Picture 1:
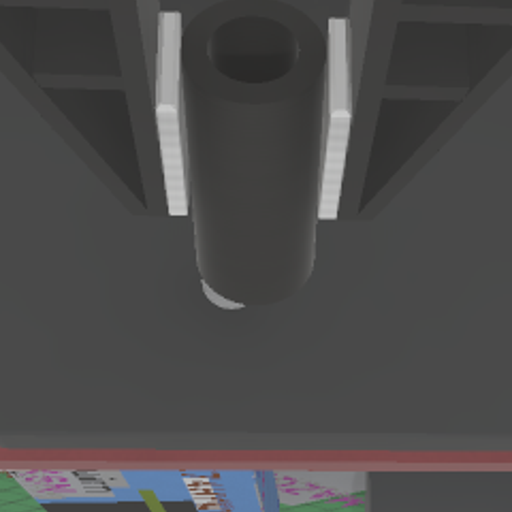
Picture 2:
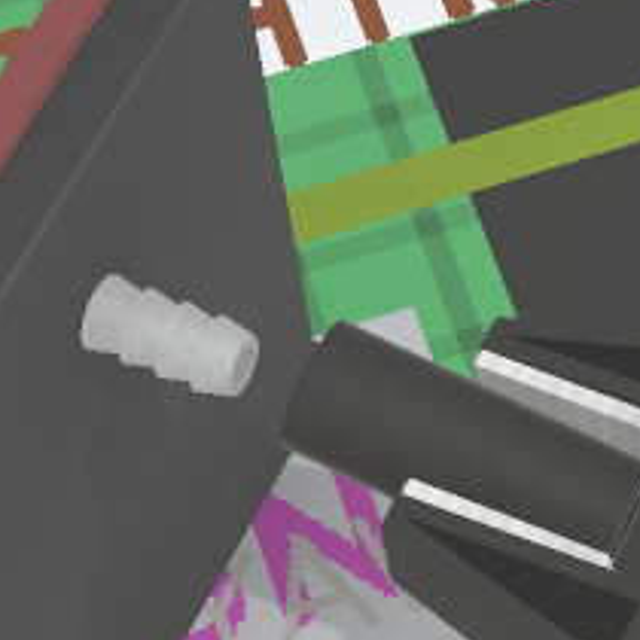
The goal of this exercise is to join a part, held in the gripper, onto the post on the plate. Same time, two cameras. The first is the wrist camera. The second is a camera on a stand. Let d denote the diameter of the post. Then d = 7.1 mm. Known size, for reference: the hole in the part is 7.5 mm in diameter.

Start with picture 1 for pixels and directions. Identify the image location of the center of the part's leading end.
[255, 258]
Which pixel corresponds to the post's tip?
[229, 230]
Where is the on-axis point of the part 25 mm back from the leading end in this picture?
[253, 85]
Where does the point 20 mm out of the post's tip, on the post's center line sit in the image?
[227, 137]
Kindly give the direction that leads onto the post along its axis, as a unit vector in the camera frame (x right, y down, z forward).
[-0.09, 0.32, 0.94]
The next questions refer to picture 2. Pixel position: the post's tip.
[243, 366]
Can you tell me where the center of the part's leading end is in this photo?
[310, 381]
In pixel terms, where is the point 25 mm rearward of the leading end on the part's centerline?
[578, 509]
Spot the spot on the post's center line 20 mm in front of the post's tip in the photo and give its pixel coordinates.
[451, 446]
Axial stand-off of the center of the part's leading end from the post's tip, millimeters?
8.7 mm
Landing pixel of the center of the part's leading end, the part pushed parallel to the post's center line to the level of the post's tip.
[218, 346]
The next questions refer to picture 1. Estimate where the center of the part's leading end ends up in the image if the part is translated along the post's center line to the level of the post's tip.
[255, 291]
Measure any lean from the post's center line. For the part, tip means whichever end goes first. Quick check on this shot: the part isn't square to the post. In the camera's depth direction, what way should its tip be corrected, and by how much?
Away from the camera, 11°
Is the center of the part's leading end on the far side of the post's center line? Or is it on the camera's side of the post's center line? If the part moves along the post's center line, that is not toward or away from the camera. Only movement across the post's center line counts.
camera's side
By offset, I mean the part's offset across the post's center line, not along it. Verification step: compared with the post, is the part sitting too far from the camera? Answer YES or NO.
NO
